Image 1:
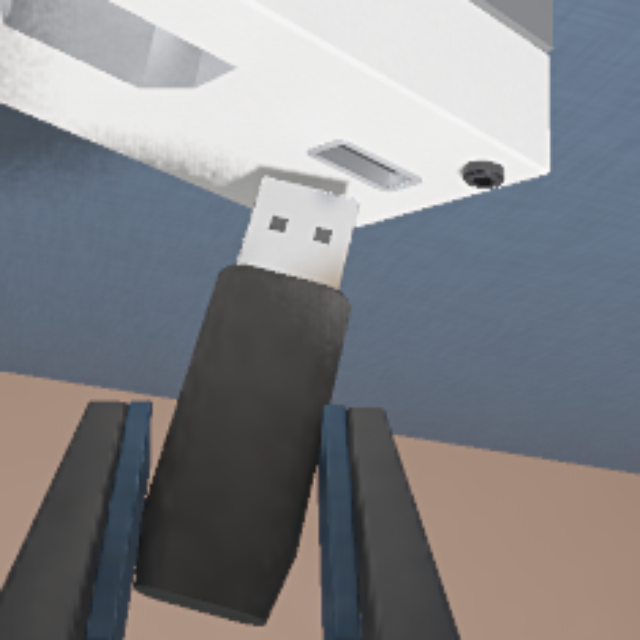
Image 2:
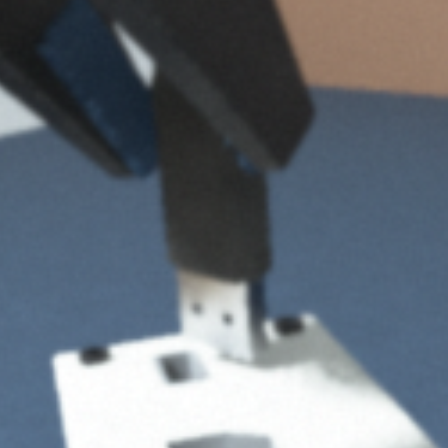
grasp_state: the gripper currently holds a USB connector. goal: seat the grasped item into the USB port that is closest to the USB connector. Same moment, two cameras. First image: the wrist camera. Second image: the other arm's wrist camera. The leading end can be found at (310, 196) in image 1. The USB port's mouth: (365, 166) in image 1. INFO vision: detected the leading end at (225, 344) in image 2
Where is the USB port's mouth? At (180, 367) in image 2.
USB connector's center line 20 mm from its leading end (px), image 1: (266, 357)
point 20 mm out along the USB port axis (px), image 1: (349, 337)
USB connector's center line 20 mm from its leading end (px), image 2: (215, 210)
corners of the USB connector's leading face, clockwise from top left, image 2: (182, 339), (203, 326), (269, 348), (249, 362)
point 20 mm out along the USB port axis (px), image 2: (164, 228)
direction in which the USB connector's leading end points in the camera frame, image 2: [0.02, 0.86, 0.51]
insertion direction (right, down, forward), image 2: [0.06, 0.93, 0.35]
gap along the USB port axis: 3.2 mm
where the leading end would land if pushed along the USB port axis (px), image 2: (228, 366)
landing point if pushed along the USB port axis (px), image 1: (313, 171)
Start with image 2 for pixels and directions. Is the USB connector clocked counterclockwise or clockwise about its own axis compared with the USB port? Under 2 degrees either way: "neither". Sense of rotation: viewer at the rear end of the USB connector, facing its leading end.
counterclockwise
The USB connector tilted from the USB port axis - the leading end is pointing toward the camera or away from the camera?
away
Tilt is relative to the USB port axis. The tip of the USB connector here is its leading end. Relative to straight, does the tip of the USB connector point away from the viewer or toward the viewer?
away
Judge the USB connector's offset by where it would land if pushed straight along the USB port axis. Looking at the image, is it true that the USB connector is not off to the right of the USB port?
No
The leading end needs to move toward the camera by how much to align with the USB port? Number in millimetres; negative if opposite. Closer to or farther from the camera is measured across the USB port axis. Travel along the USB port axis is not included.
-1.7
